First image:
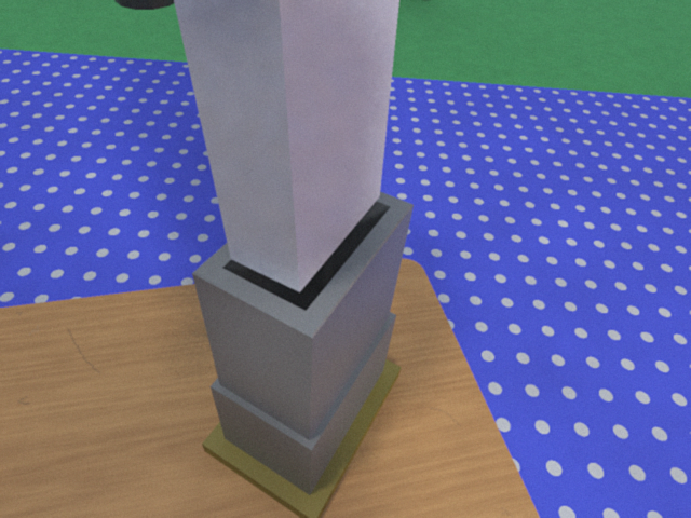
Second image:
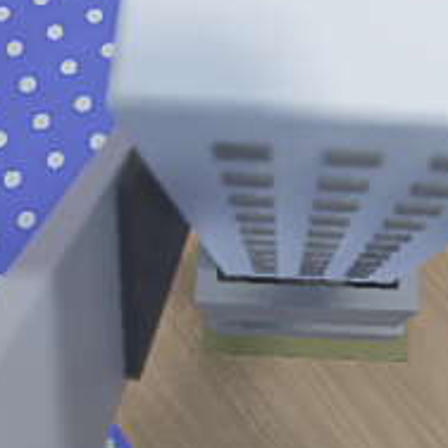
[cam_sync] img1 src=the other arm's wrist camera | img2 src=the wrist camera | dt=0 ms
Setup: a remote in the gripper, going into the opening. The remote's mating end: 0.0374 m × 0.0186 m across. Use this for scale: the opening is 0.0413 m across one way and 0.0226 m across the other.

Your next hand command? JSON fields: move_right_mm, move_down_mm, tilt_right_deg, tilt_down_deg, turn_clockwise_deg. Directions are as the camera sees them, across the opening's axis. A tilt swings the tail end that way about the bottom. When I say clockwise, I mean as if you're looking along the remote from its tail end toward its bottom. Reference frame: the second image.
{"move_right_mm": -0.1, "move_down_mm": -0.7, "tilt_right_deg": -2, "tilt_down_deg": -2, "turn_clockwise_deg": 0}

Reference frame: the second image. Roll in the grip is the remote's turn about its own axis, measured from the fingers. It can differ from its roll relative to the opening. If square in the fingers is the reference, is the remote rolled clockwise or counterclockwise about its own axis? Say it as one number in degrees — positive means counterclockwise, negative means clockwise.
0
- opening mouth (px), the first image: (313, 234)
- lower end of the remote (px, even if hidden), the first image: (310, 227)
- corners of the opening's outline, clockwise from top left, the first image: (222, 267), (319, 177), (390, 206), (305, 311)
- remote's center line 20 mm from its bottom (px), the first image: (308, 158)
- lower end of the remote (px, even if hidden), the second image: (310, 236)
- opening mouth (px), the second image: (310, 235)
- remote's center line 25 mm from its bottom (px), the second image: (314, 220)
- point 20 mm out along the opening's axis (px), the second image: (310, 219)
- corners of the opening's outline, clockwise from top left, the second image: (225, 182), (399, 191), (398, 289), (216, 281)
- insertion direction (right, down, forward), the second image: [-0.03, 0.39, 0.92]
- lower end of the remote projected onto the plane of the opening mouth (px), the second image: (310, 238)
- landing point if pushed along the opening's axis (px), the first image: (310, 234)
